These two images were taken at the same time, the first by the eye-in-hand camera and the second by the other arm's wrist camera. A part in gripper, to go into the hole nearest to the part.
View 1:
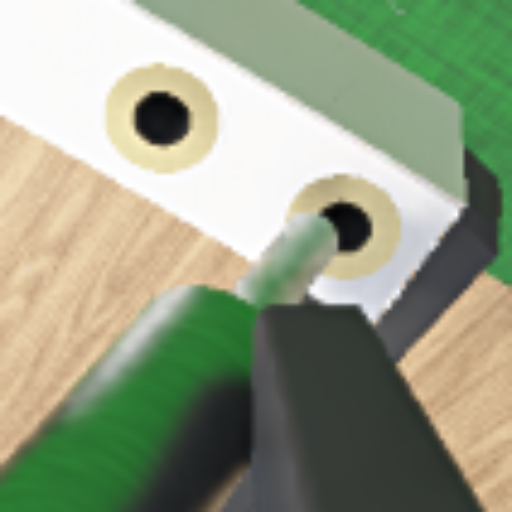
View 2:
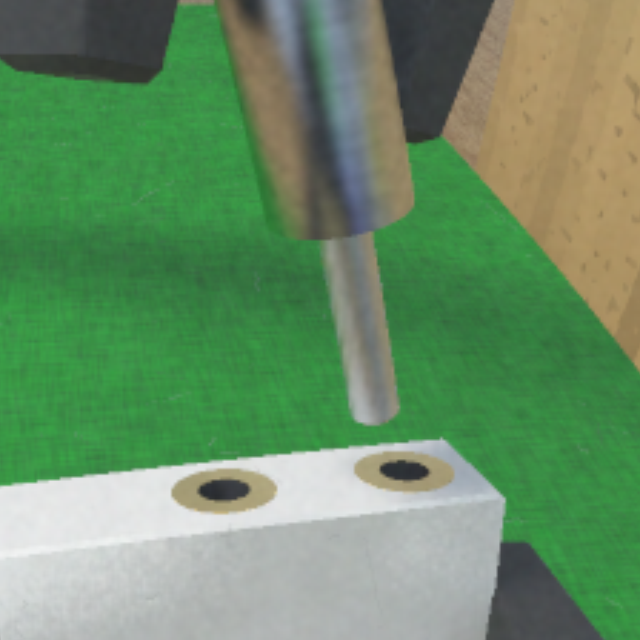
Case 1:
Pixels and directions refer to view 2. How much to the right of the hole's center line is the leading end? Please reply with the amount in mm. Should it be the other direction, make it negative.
-2.5
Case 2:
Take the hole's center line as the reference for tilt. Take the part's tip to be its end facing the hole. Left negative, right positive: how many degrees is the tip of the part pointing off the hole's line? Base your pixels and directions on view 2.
9°
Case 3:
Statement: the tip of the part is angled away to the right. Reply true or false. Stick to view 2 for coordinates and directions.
true
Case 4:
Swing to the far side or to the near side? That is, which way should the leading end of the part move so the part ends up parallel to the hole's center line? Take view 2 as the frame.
near side
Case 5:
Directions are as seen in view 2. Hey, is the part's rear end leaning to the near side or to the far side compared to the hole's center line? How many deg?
14° to the near side
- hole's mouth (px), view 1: [343, 227]
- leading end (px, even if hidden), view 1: [314, 234]
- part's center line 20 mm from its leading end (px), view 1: [198, 381]
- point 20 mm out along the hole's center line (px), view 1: [328, 371]
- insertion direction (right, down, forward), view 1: [0.19, -0.49, 0.85]
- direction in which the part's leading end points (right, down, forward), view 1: [0.46, -0.48, 0.75]
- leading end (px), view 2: [375, 415]
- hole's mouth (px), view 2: [404, 471]
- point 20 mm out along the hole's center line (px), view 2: [413, 231]
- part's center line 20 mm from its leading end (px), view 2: [335, 183]
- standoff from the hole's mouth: 4.9 mm
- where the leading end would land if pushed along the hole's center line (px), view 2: [373, 471]
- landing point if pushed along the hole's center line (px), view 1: [318, 204]
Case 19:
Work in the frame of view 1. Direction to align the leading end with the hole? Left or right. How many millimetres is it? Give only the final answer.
2.0 mm right
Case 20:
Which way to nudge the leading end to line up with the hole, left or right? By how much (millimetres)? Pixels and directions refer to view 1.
2.0 mm right
